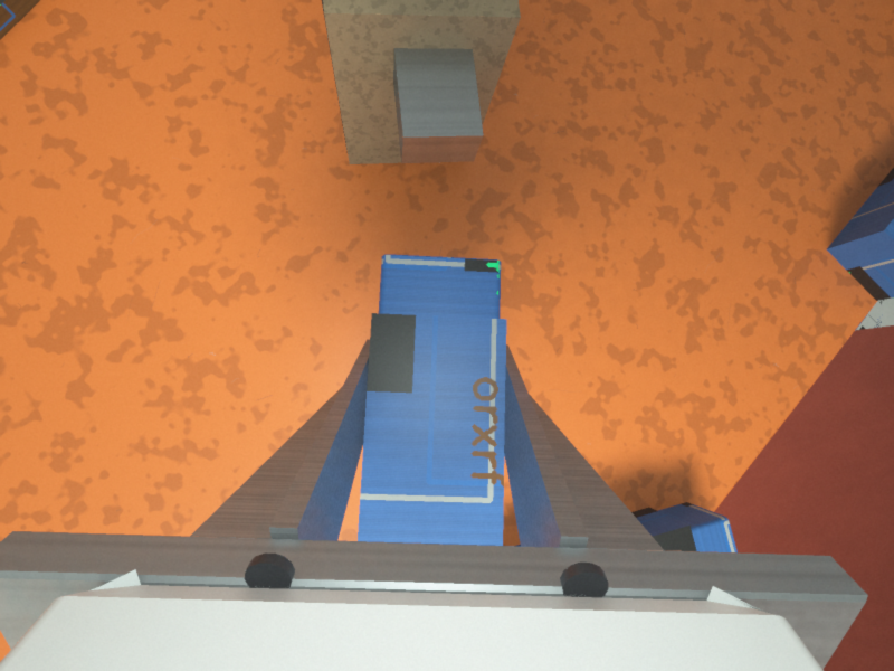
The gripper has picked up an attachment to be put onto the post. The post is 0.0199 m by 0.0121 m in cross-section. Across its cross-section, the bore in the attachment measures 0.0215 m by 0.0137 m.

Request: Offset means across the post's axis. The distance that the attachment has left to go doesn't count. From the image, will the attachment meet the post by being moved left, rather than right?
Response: No
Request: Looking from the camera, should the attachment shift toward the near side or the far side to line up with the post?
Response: Near side
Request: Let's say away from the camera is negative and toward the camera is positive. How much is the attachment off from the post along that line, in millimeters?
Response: -4.8 mm
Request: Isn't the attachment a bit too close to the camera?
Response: No
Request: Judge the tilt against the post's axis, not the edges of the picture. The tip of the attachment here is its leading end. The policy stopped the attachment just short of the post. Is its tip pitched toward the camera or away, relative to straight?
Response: Its tip is pitched away from the camera.
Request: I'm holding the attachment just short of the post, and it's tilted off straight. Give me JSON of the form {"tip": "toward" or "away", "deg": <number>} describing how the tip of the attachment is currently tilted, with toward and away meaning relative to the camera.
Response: {"tip": "away", "deg": 1.8}
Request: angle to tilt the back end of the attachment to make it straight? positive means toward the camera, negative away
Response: -1.8°
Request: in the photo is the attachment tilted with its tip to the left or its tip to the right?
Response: right
